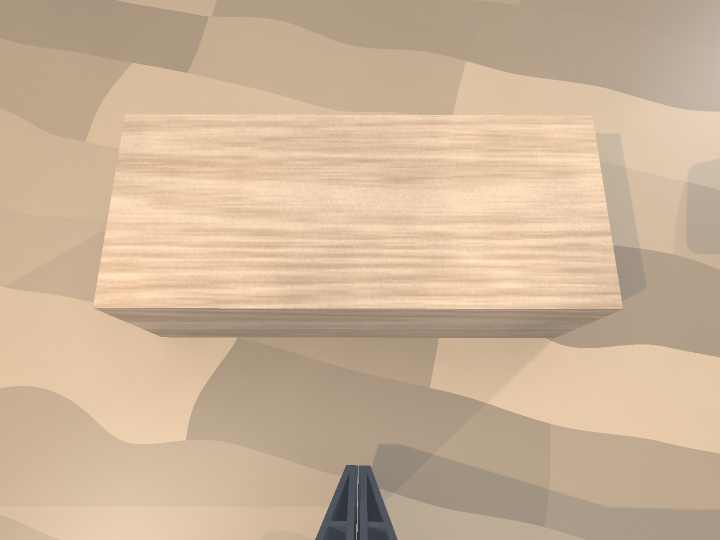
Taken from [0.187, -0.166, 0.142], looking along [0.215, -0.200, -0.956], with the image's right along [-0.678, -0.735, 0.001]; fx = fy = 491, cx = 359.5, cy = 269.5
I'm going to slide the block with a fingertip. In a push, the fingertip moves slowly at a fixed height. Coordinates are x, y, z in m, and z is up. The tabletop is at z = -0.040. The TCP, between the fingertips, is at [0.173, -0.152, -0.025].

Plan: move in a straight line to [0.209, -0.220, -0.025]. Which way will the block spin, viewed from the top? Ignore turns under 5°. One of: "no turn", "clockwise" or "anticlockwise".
anticlockwise
